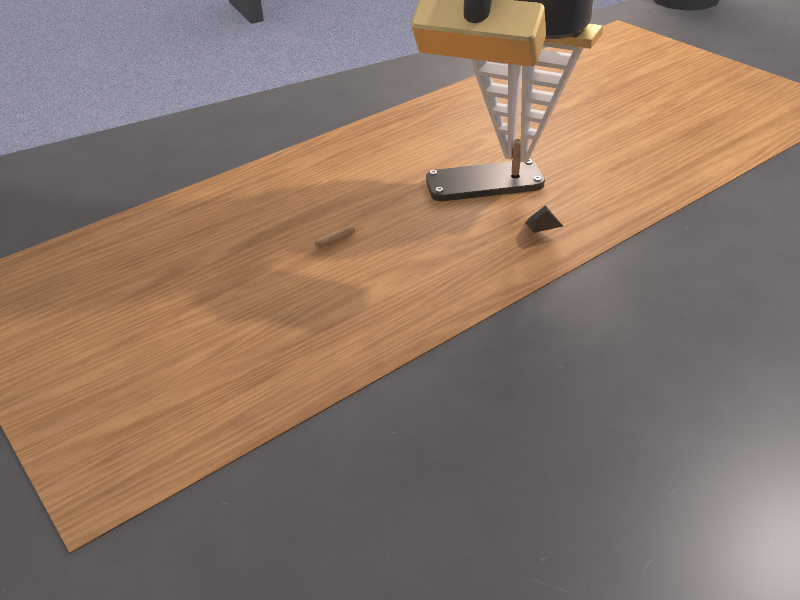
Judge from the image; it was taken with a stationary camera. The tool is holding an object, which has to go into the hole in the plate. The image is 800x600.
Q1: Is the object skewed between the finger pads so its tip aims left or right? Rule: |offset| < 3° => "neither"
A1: left
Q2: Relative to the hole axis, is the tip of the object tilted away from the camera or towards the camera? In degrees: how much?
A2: away, 11°
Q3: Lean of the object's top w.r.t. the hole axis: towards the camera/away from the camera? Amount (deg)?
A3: towards, 11°
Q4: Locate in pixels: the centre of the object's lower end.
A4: (515, 173)
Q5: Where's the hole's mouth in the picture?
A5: (515, 176)
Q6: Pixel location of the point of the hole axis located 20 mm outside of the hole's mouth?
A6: (516, 150)
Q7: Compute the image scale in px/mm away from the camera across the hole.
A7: 0.8
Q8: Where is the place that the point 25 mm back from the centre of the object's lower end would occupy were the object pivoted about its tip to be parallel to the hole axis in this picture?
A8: (516, 140)
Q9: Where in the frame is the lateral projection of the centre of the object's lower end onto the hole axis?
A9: (515, 173)
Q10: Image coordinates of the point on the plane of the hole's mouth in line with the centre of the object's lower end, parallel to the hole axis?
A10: (515, 175)
